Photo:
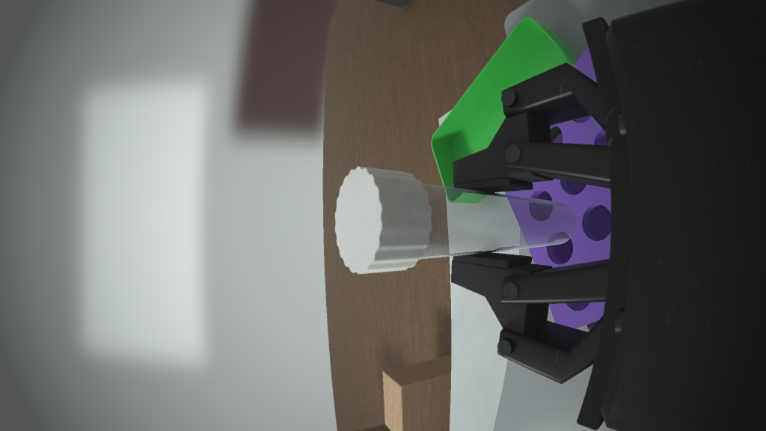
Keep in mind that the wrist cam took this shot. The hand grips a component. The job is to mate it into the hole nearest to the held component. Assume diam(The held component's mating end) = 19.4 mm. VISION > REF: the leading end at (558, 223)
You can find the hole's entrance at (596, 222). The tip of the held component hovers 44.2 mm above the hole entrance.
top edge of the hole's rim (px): (596, 204)
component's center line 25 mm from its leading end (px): (532, 222)
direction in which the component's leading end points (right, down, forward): [0.86, 0.02, 0.52]
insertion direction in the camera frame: [0.92, 0.01, 0.39]
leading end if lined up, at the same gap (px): (557, 223)
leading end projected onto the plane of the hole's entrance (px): (596, 222)
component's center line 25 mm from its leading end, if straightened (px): (525, 223)

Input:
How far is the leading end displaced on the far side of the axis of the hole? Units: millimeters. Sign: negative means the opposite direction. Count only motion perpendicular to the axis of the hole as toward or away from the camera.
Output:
-0.1

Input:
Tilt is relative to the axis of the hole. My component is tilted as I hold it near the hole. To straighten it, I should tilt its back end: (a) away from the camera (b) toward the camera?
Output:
a

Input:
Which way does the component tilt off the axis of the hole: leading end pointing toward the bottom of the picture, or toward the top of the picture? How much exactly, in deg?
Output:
0.5° down
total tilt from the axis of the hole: 8.1°
